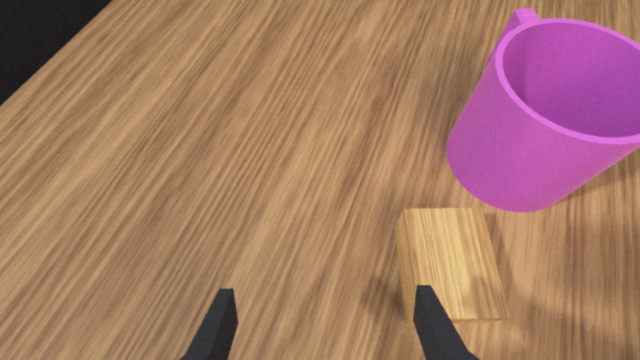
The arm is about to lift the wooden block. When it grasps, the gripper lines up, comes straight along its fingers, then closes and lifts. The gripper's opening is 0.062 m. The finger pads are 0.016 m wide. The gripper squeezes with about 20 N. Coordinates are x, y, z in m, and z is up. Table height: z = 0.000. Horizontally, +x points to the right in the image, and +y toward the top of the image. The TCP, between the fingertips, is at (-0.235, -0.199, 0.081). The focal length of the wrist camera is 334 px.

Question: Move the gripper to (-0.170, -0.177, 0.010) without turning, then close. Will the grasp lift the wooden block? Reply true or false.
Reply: true

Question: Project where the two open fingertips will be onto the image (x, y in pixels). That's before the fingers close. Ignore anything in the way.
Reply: (385, 280) and (496, 278)

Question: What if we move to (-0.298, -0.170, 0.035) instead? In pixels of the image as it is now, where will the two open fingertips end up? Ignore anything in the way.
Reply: (142, 258) and (263, 256)

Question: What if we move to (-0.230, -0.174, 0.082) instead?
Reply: (256, 234) and (420, 231)
